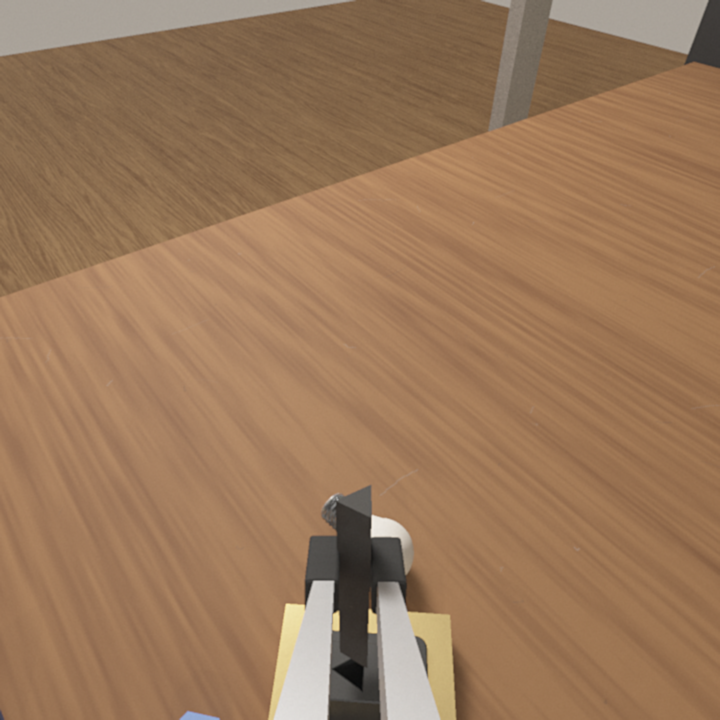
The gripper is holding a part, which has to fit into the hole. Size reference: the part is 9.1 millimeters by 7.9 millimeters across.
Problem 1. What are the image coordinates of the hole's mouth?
[353, 670]
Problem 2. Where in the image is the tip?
[358, 652]
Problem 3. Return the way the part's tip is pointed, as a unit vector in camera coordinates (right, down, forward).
[-0.01, 0.79, 0.61]
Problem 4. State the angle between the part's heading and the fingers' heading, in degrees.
71°
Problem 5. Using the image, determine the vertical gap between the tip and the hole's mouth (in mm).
7.1 mm
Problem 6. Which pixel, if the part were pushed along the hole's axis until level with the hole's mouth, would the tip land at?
[357, 661]
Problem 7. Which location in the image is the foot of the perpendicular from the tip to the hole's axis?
[353, 661]
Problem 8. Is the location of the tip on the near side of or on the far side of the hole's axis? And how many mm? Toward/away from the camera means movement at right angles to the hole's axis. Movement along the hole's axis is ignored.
far side, 2.6 mm
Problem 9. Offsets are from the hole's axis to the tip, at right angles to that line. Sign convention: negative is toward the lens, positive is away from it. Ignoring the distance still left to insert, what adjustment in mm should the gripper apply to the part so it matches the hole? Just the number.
-2.6
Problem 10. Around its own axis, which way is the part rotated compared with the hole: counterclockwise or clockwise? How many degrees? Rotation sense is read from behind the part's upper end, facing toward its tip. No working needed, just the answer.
counterclockwise, 3°
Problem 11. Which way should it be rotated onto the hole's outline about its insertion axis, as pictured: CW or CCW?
CW
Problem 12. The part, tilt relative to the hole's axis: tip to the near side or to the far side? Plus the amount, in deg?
near side, 6°
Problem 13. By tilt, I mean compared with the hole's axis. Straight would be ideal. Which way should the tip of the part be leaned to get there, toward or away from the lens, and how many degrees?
Away from the lens, 6°
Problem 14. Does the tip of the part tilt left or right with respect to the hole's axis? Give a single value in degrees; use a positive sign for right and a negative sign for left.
1
